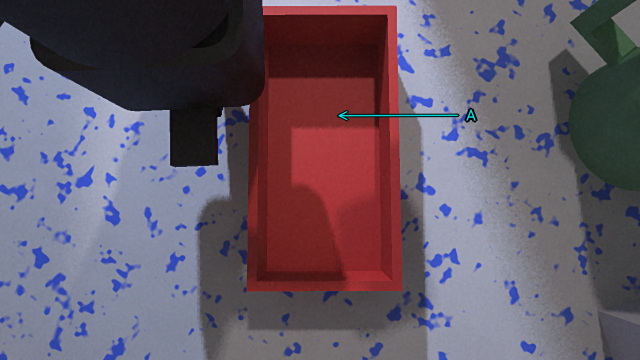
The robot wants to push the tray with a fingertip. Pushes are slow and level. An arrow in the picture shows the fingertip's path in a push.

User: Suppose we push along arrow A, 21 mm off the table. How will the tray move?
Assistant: It slides, and turns counterclockwise by about 10° (seen from above).
